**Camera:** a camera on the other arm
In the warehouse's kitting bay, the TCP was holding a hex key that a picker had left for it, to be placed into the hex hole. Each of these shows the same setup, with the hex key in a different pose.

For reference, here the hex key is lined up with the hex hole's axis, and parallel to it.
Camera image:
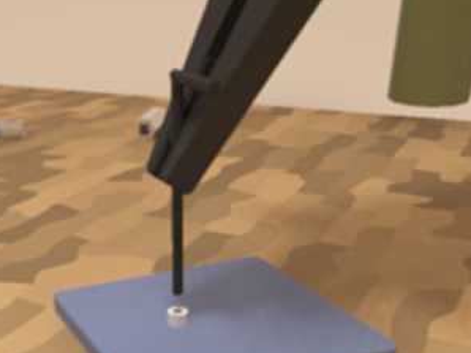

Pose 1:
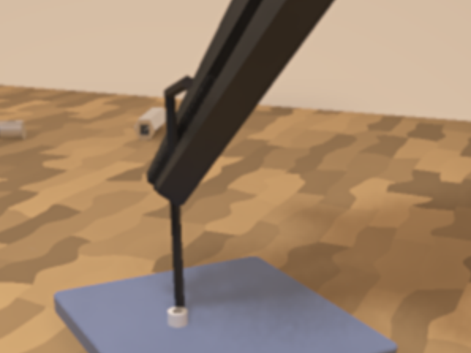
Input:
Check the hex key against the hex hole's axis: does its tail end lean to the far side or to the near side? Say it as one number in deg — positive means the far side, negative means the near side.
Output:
15

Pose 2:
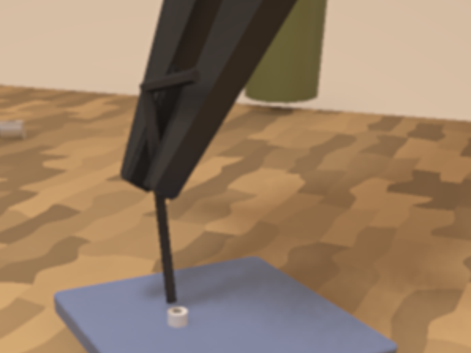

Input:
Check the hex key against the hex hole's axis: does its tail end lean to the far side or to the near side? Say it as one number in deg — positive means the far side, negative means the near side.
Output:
12

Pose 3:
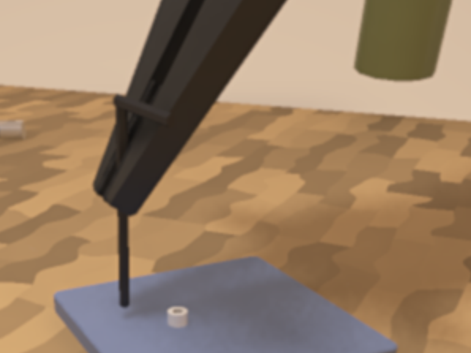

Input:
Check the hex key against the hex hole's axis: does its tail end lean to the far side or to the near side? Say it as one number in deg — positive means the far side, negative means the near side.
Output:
-5
